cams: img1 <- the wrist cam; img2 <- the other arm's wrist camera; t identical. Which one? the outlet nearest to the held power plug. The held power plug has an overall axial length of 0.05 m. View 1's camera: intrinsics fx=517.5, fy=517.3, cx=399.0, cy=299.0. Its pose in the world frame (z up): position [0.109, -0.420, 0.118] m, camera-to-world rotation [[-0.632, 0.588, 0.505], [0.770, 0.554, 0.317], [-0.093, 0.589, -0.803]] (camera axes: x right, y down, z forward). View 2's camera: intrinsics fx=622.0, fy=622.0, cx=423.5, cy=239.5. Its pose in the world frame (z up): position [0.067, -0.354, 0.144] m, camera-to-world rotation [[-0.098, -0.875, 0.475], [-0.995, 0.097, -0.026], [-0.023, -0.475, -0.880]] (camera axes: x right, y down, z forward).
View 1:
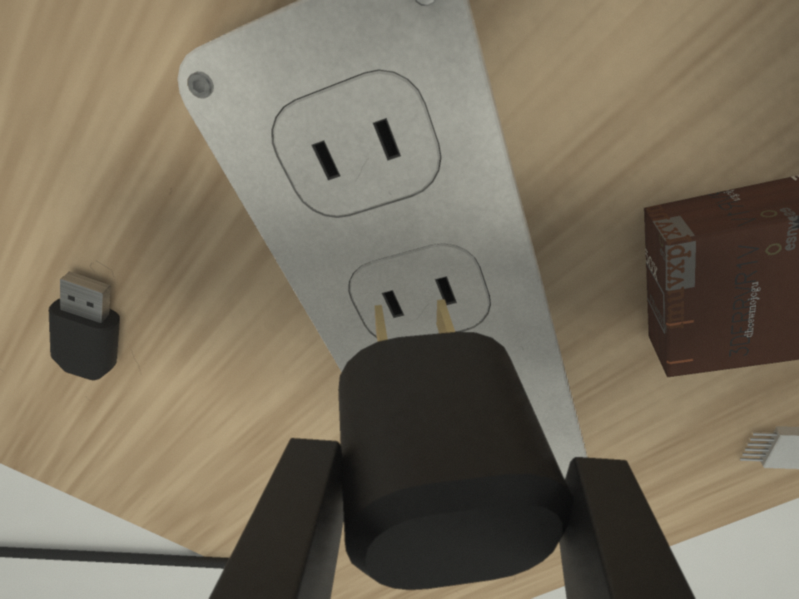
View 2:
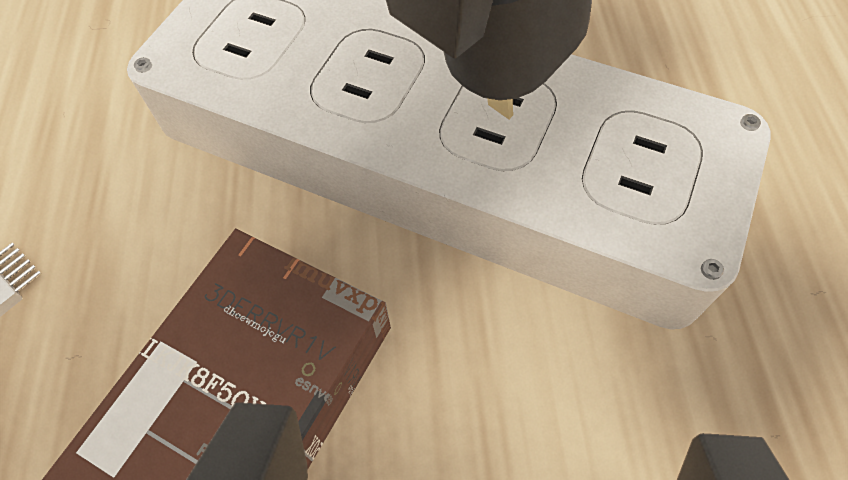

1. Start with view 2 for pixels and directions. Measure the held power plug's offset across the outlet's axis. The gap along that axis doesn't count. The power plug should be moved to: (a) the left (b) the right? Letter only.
a
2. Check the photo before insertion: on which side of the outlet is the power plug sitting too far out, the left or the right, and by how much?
The right, 3.9 mm
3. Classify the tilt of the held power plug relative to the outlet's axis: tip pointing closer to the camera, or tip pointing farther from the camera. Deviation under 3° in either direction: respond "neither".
Farther
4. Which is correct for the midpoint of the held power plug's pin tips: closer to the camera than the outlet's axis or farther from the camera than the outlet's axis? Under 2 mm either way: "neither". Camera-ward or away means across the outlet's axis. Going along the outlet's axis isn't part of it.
neither
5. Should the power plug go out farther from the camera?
Yes
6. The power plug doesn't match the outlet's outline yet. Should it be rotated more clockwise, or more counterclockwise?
It should be rotated more counterclockwise.
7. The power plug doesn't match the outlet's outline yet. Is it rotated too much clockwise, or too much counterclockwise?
It's rotated too much clockwise.
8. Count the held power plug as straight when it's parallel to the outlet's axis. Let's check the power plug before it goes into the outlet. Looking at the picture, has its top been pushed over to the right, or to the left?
Left
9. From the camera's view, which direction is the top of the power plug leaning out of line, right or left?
Left
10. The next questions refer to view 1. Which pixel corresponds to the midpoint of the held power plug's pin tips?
[409, 313]
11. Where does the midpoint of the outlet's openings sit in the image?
[419, 297]
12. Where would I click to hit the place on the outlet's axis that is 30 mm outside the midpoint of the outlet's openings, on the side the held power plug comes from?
[408, 395]
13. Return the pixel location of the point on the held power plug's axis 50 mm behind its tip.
[464, 548]
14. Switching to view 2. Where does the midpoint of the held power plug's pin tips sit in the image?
[519, 91]
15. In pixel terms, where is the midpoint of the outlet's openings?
[498, 116]
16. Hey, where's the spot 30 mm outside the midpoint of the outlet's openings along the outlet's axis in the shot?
[510, 21]
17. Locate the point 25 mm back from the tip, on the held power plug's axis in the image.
[515, 21]
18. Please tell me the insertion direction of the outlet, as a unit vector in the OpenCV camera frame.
[0.02, 0.48, 0.88]
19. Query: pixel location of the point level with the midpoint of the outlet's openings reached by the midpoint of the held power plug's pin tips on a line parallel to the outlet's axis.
[514, 121]
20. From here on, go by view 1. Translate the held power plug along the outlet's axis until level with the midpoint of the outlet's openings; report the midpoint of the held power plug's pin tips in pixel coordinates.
[413, 283]
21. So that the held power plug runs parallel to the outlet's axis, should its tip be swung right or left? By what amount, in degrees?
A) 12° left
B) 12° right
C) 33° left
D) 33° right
B
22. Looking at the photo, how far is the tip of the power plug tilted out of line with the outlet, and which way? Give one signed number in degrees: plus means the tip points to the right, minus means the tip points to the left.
-12°
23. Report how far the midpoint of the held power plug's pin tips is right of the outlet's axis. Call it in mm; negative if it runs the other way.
-1.7
